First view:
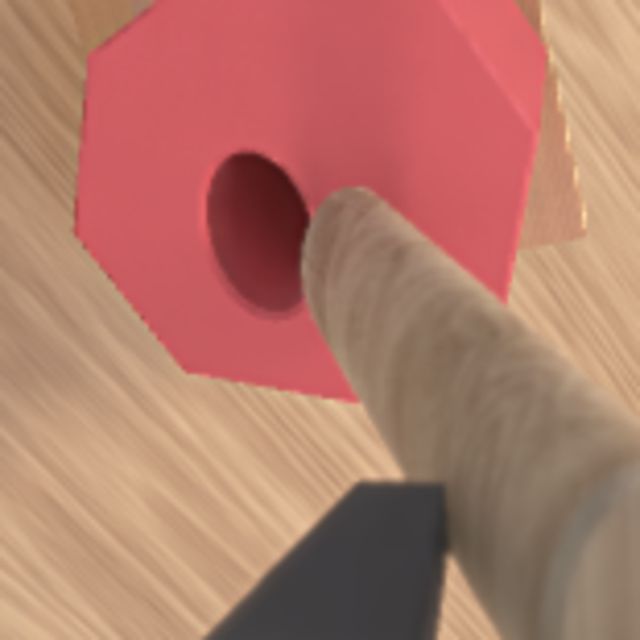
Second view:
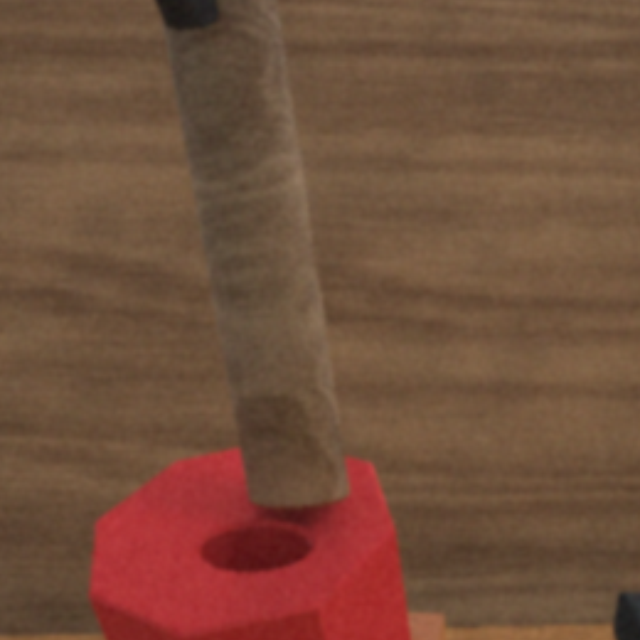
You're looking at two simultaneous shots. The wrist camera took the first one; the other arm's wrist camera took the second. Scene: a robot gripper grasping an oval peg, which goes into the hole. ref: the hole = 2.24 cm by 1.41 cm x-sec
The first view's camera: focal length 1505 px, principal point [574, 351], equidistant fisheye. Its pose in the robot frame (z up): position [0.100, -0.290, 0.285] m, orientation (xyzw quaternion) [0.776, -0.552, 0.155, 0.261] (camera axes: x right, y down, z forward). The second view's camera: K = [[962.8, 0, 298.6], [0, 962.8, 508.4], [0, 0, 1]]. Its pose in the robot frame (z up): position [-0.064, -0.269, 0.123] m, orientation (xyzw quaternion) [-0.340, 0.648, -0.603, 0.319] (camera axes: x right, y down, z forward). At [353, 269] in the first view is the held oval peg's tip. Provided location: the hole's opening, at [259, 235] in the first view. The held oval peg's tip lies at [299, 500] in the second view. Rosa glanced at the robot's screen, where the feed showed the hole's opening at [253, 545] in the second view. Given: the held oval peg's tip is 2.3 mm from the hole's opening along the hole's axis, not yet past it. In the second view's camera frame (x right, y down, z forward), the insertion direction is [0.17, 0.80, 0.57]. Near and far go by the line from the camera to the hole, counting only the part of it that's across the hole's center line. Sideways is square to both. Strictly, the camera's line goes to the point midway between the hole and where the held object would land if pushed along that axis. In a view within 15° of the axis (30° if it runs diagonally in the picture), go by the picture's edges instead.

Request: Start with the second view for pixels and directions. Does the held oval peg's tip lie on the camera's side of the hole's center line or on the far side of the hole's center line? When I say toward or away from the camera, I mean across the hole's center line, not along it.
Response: far side

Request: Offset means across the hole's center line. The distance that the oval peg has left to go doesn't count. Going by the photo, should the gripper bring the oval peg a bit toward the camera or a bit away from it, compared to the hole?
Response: A bit toward the camera, 7.9 mm.

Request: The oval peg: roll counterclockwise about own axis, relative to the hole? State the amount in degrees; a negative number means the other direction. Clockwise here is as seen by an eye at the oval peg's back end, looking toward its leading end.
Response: -11.5

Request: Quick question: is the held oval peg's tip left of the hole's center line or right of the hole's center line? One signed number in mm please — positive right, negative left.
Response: 10.5

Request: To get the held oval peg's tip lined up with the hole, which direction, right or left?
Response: left

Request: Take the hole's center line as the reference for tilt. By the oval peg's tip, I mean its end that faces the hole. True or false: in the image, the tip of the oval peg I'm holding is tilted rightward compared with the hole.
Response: False

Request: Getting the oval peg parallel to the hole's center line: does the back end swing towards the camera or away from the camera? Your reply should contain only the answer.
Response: towards

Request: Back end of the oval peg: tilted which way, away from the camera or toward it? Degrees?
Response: Away from the camera, 18.8°
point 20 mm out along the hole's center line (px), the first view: [227, 290]
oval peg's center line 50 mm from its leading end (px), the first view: [433, 368]
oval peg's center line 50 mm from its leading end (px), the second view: [256, 239]
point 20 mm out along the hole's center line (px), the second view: [231, 457]
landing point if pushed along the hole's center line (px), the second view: [301, 510]
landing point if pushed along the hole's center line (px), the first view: [356, 263]

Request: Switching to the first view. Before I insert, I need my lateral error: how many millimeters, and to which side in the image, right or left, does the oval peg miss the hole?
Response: 12.9 mm, right
